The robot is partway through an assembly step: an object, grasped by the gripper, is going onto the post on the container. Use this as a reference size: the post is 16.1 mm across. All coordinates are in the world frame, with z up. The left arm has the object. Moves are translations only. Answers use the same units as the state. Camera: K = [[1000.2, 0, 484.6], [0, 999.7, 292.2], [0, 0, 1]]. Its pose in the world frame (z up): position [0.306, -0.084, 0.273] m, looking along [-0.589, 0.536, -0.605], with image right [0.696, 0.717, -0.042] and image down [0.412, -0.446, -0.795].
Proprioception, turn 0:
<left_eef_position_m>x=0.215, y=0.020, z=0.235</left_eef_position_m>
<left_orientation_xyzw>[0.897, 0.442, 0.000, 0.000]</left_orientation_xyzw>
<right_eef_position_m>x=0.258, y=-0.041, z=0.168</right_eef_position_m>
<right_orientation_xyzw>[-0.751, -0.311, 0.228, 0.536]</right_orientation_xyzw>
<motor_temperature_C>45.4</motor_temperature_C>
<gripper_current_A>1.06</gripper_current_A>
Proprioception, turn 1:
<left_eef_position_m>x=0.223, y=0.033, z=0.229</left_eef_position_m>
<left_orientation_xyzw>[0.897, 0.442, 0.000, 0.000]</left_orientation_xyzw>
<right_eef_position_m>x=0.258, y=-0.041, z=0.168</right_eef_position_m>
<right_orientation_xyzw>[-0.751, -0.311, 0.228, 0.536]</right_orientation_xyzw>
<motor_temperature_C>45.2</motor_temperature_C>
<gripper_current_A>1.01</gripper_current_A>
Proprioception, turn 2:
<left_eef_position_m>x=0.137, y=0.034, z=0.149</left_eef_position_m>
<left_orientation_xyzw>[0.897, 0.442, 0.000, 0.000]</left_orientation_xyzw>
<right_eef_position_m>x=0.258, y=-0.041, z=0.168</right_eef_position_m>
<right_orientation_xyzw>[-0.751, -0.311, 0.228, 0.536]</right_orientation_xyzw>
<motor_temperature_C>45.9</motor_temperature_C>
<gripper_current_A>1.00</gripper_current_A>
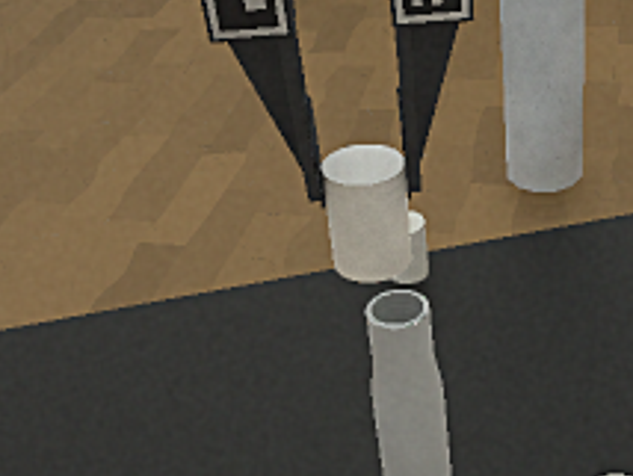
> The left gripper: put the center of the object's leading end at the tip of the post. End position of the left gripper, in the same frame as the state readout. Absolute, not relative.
x=0.145, y=0.034, z=0.138

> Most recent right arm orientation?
[-0.751, -0.311, 0.228, 0.536]

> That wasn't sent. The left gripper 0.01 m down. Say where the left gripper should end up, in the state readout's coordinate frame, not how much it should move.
x=0.137, y=0.034, z=0.139
